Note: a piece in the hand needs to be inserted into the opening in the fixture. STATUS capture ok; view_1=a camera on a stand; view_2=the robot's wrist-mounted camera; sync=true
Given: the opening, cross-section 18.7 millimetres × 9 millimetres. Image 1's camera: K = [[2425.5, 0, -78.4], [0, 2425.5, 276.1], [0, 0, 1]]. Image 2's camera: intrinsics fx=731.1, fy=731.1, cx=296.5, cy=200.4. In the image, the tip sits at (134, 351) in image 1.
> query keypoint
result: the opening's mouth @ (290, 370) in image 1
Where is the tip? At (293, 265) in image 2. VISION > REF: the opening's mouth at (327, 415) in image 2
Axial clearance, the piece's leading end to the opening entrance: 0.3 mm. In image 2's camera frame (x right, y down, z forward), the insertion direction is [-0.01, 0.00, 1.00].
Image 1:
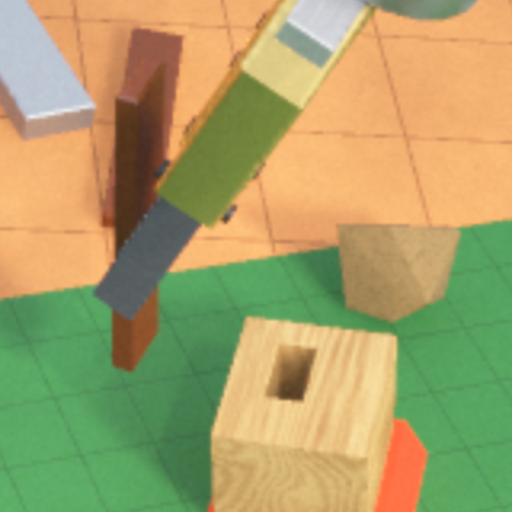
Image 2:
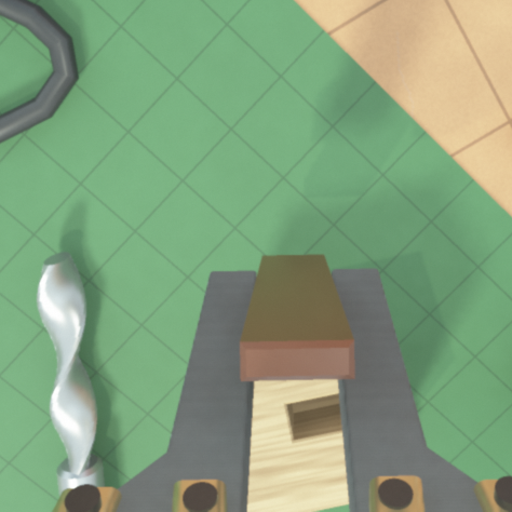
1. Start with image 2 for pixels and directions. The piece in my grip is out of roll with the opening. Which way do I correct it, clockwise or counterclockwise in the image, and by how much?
Counterclockwise, by 11°.
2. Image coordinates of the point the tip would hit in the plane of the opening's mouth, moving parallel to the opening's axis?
(293, 265)
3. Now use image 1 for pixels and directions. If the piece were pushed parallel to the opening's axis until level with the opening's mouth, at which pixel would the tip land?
(134, 352)
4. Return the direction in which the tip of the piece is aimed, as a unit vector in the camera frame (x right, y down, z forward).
[0.04, 0.74, 0.68]
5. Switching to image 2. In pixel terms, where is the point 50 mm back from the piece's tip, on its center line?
(295, 308)
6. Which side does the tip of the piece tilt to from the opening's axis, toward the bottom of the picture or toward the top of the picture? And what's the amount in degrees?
up, 4°
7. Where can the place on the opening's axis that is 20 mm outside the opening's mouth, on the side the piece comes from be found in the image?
(332, 442)
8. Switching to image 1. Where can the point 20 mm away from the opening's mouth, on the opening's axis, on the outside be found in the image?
(290, 307)
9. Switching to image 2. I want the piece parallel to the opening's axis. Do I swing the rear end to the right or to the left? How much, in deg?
0°
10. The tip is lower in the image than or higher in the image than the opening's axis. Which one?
higher
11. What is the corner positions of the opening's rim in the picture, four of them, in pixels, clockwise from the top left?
(286, 404), (361, 389), (369, 425), (293, 440)
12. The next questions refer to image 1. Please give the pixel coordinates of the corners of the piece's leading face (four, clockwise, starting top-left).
(139, 332), (153, 336), (130, 371), (116, 367)
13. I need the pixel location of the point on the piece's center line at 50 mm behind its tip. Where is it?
(138, 193)
